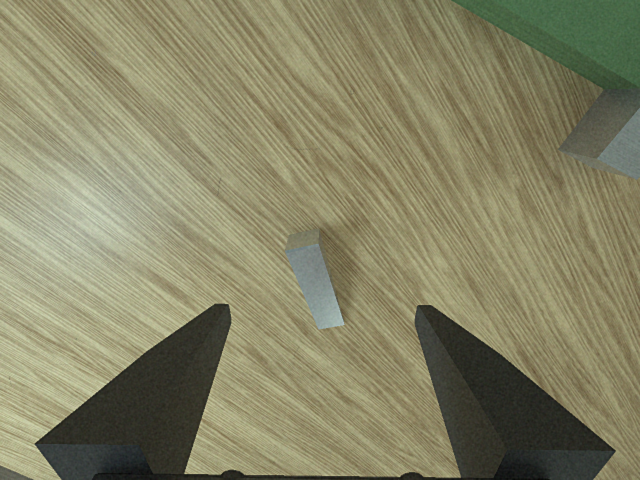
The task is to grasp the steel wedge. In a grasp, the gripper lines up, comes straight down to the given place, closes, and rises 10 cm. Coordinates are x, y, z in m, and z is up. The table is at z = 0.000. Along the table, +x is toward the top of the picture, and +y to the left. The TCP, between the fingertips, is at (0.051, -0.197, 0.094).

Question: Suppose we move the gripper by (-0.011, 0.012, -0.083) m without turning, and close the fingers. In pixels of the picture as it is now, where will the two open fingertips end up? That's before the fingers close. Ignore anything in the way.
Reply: (250, 242) and (360, 243)

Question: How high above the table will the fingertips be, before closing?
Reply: 0.010 m

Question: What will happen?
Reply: It's held firmly, and lifts cleanly.

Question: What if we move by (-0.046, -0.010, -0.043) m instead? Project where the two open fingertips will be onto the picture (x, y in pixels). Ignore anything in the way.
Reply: (276, 323) and (400, 324)

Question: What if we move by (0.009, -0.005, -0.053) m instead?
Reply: (264, 236) and (399, 236)
